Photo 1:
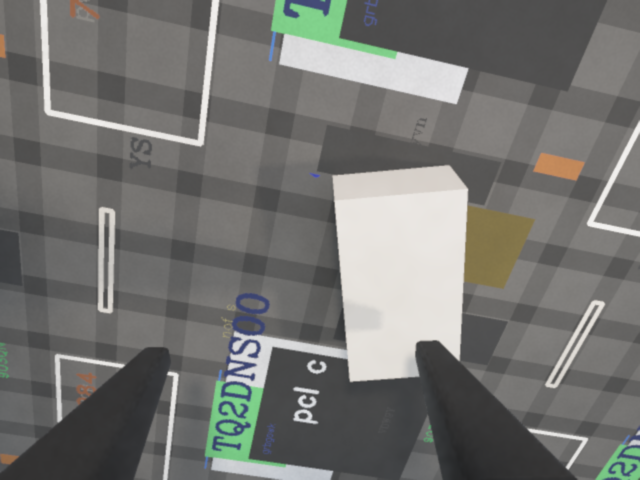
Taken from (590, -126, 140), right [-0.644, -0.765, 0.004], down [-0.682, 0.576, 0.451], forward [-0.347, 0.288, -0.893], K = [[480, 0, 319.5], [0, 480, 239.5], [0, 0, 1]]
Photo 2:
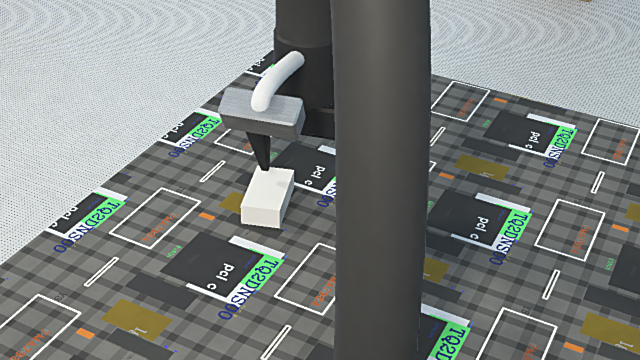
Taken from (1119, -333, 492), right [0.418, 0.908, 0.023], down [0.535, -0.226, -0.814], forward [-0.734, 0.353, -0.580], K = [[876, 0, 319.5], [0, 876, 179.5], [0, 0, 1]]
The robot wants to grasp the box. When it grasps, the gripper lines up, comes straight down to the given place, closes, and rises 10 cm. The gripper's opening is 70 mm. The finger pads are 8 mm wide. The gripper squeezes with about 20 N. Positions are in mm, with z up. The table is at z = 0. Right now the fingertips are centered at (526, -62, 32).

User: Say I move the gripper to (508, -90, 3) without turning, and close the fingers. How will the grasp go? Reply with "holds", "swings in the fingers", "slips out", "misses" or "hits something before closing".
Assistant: holds

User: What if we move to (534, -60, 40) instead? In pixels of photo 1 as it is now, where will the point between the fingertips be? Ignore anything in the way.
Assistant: (264, 356)

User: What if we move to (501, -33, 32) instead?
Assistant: (276, 445)

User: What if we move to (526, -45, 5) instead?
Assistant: (258, 327)

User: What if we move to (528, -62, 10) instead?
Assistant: (290, 302)
